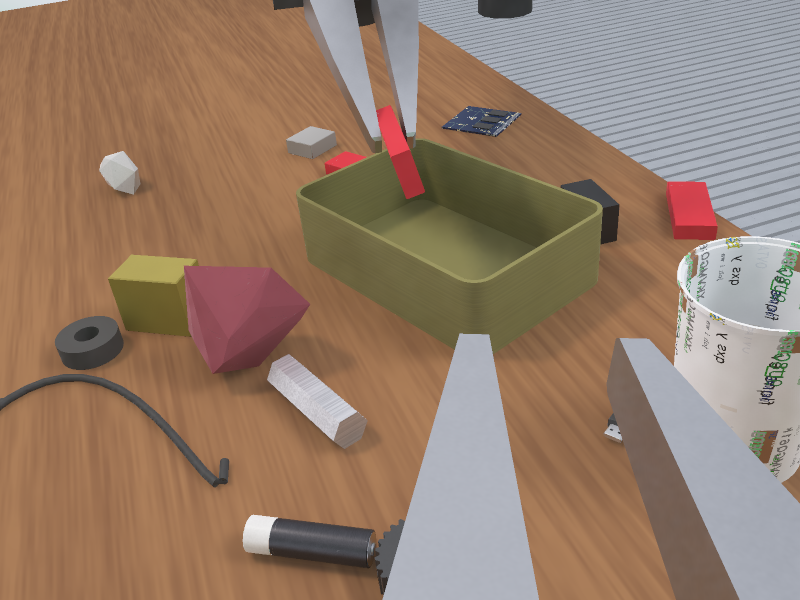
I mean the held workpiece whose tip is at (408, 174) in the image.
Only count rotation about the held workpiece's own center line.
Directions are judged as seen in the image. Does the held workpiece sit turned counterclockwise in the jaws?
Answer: yes
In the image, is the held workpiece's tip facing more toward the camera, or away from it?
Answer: toward
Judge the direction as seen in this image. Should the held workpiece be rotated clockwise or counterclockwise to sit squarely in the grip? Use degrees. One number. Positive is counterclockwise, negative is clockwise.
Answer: -15.0
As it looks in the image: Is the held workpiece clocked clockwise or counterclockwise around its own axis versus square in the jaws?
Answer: counterclockwise
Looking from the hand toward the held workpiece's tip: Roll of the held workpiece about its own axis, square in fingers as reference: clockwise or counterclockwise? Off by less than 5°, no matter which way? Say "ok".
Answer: clockwise
